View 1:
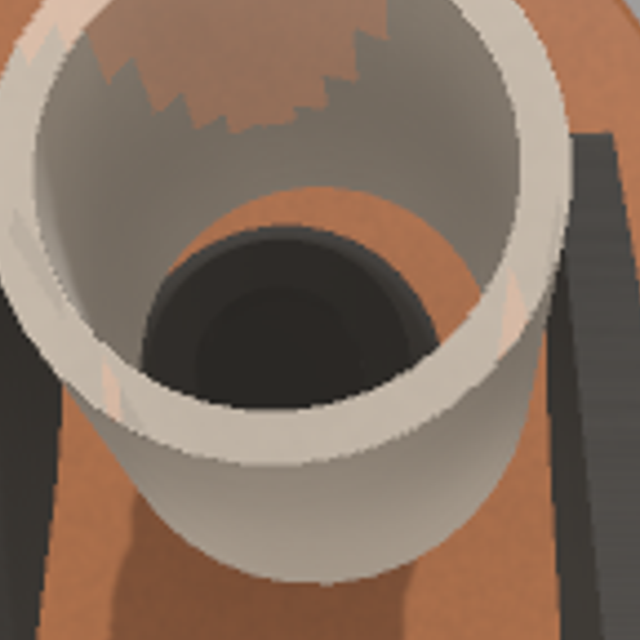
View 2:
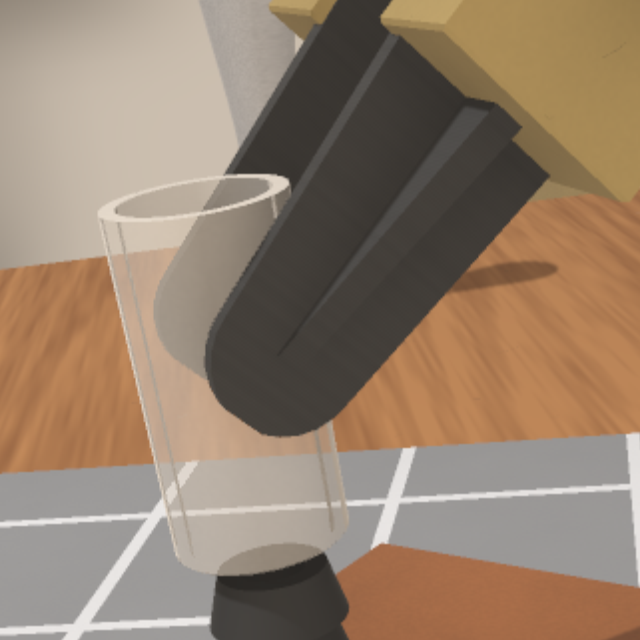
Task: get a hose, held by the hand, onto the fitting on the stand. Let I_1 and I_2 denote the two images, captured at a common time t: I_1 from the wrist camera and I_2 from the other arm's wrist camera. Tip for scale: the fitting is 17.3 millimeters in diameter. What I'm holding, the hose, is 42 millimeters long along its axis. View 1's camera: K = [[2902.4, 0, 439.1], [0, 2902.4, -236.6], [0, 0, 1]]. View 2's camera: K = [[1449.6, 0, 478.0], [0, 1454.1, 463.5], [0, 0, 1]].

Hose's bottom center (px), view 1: (318, 362)
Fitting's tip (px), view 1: (279, 371)
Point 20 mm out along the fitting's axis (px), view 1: (263, 316)
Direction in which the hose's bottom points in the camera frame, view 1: [0.00, 0.36, 0.93]
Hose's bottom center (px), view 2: (262, 535)
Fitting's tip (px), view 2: (272, 566)
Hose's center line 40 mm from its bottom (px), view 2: (197, 213)
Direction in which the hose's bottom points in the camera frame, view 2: [0.13, 0.91, 0.38]
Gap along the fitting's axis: 3.3 mm
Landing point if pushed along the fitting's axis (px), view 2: (266, 560)
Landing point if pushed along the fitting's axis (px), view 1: (319, 370)

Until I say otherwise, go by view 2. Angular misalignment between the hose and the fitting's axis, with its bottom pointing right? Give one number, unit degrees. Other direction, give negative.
2

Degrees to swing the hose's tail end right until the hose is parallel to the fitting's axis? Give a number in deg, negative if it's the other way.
2

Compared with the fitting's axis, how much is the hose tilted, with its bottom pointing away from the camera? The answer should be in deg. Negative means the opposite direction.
1

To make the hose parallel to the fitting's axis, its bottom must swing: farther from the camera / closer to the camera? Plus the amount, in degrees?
Closer, 1°

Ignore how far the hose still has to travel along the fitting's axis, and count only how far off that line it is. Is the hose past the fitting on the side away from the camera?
Yes

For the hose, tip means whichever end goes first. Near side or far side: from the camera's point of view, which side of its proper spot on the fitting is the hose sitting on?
Far side

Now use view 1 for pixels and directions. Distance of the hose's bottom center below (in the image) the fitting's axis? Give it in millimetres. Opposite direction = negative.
-0.1
